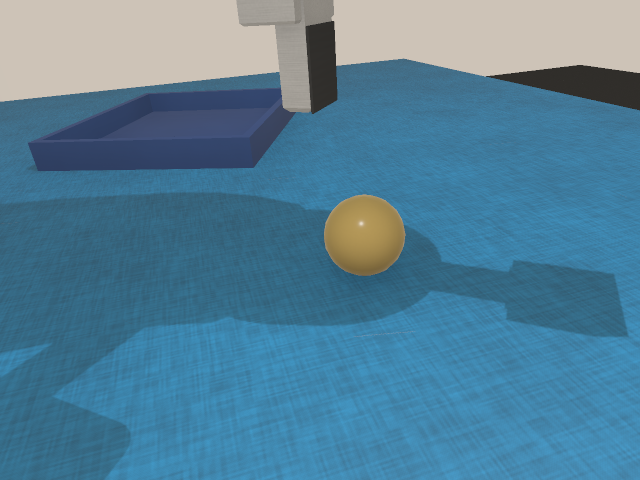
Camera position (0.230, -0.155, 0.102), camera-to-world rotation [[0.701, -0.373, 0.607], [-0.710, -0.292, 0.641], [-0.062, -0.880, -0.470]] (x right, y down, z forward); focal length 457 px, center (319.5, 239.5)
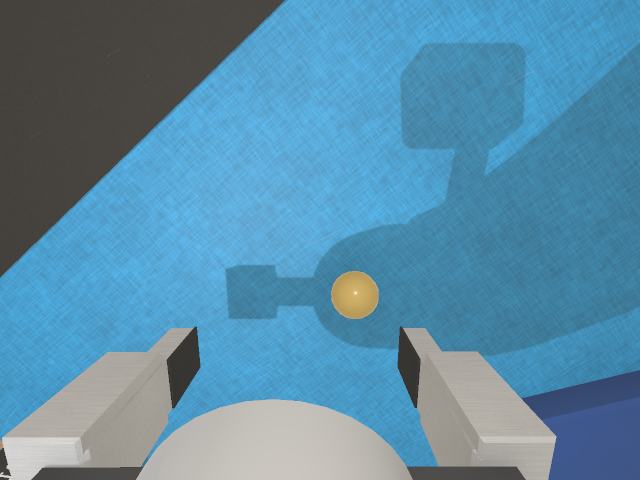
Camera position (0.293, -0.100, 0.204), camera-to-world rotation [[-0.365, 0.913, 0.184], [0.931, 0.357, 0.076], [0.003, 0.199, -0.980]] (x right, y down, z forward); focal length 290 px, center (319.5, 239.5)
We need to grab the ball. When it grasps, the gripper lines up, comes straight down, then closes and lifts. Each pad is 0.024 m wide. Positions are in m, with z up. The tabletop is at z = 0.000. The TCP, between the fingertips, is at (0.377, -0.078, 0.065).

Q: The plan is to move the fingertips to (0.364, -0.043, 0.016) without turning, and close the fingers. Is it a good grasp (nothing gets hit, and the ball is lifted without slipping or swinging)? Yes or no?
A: Yes
